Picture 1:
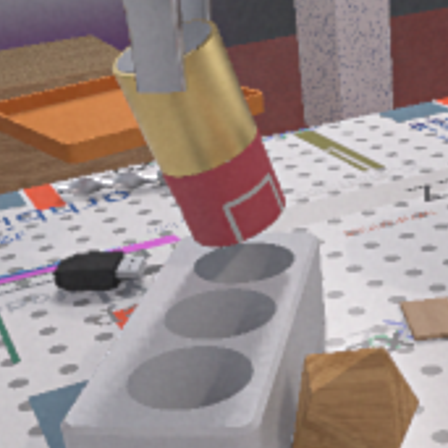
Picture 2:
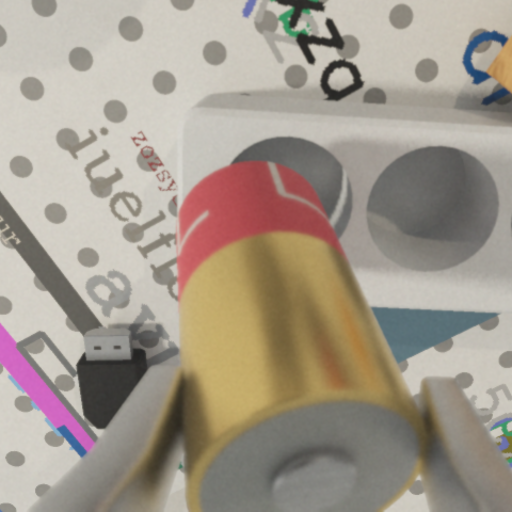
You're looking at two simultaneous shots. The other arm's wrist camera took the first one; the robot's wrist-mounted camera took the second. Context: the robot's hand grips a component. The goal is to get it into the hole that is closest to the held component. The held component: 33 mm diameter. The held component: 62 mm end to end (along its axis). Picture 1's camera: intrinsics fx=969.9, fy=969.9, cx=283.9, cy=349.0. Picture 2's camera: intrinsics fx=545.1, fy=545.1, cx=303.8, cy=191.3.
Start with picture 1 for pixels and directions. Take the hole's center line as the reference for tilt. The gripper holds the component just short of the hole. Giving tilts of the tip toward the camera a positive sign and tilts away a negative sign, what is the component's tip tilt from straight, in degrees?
-9°
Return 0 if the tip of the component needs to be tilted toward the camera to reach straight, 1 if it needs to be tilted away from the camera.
0
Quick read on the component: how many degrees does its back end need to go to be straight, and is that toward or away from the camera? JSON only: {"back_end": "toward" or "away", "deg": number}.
{"back_end": "away", "deg": 9}
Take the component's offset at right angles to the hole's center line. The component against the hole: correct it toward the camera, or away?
toward the camera
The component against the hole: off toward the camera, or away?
away
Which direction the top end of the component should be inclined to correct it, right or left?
It should be inclined to the right.
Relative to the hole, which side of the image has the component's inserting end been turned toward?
Right
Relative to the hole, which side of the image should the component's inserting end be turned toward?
Left
